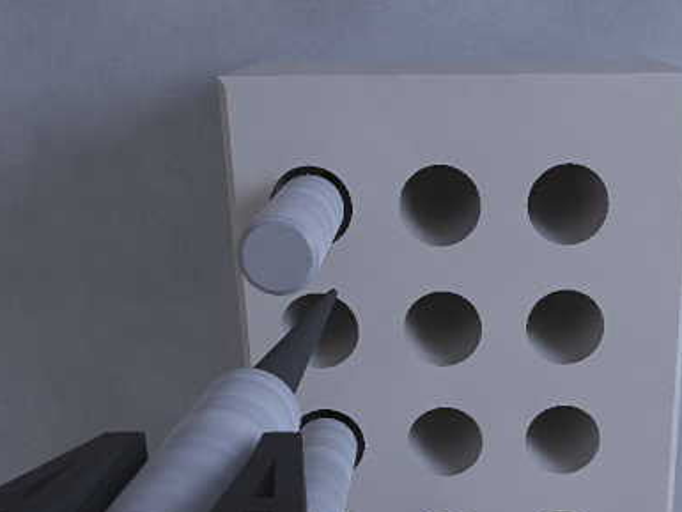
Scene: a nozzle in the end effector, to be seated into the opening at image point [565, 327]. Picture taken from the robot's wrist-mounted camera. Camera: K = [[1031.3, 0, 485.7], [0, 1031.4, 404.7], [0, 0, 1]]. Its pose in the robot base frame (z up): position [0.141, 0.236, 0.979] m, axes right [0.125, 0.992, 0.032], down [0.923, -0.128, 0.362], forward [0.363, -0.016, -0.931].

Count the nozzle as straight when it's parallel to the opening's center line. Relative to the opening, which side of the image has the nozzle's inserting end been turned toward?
Right
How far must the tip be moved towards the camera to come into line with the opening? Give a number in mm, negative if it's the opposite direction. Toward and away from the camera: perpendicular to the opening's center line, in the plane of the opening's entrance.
-10.8
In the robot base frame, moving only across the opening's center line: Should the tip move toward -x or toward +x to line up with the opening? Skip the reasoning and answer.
+x
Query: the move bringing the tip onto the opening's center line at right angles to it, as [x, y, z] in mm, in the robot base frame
[15.7, 39.1, 0.0]
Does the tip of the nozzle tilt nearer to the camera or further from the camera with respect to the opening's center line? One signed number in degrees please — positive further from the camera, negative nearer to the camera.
0
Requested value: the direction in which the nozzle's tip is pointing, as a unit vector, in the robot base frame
[0.00, 0.08, -1.00]
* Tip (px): (333, 293)
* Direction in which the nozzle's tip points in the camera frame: [0.04, -0.37, 0.93]
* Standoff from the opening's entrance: 14.1 mm
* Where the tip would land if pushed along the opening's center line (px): (341, 272)
